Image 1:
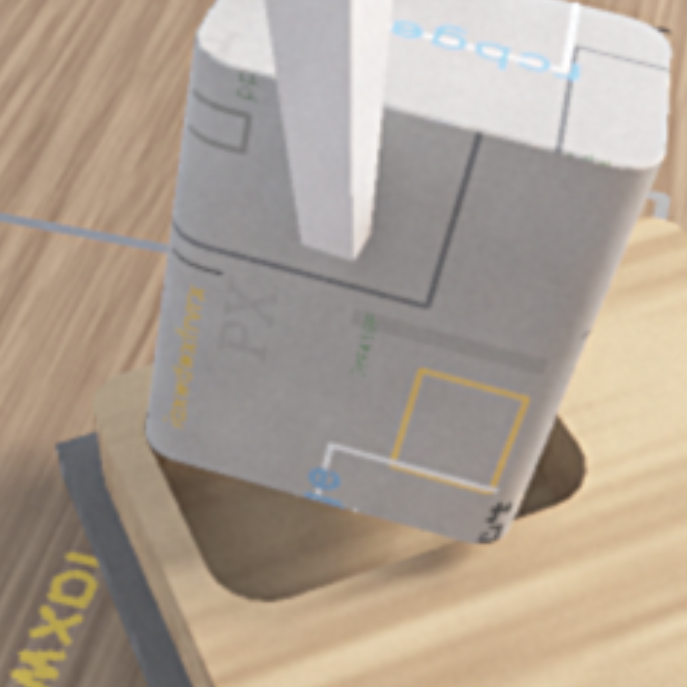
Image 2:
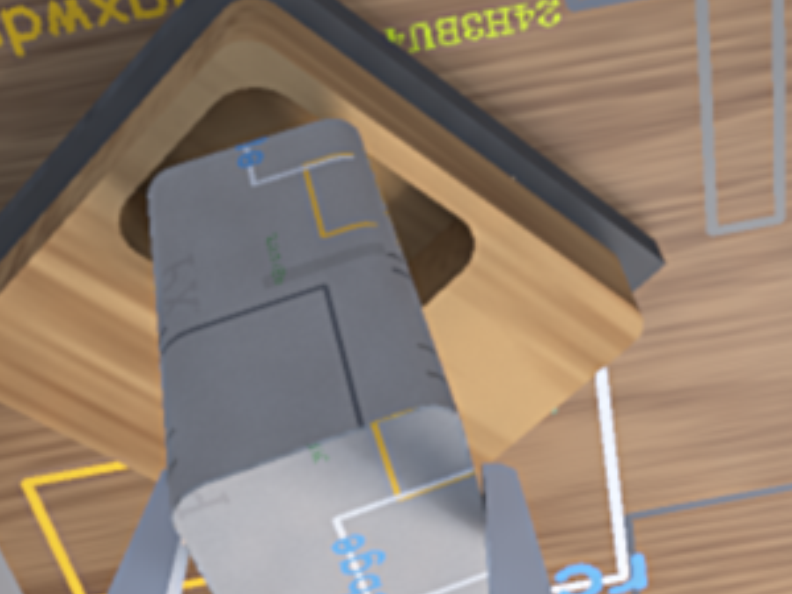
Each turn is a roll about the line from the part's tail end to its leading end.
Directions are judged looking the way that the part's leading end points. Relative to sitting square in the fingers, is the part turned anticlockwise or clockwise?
anticlockwise
